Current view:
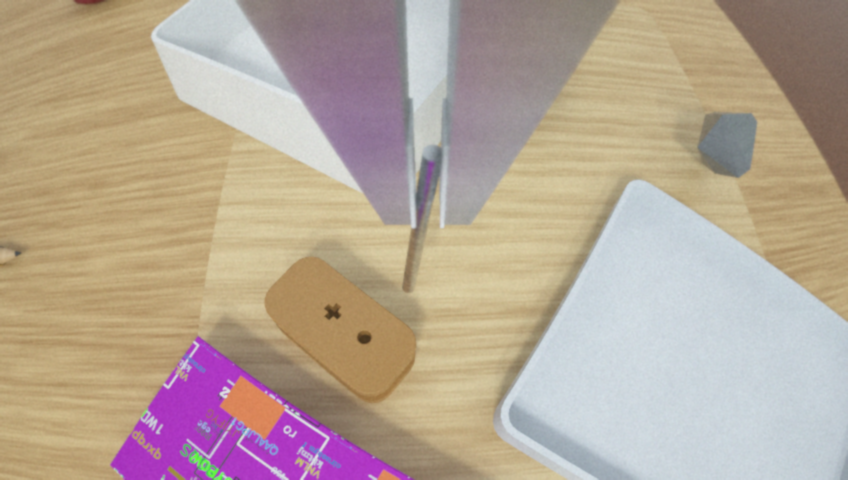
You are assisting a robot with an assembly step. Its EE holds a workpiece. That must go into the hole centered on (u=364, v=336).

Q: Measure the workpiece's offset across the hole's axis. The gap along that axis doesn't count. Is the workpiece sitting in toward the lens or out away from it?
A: out

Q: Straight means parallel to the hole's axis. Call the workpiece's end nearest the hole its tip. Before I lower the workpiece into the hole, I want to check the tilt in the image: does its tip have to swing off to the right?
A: Yes

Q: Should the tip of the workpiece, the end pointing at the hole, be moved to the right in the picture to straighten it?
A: Yes

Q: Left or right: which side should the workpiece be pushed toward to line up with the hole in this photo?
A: left

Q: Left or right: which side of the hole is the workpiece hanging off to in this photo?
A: right
